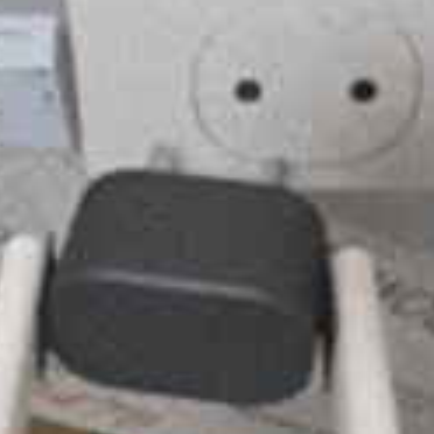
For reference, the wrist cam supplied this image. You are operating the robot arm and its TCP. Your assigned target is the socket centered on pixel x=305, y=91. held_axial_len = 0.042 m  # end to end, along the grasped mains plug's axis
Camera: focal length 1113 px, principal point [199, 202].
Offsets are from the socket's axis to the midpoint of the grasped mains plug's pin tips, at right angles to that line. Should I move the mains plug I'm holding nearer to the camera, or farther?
I should move it nearer.
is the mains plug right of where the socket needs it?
no
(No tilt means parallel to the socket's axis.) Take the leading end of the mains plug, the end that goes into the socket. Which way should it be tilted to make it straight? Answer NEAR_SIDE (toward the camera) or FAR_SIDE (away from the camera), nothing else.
FAR_SIDE
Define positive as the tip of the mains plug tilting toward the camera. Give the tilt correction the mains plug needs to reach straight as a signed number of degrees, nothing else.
-3
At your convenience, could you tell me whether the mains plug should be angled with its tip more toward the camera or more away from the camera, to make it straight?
Away
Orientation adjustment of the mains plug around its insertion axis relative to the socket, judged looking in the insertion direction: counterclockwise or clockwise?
counterclockwise
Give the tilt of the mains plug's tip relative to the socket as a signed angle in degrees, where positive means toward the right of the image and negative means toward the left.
+7°
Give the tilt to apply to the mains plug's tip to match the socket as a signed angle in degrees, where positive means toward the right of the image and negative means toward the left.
-7°
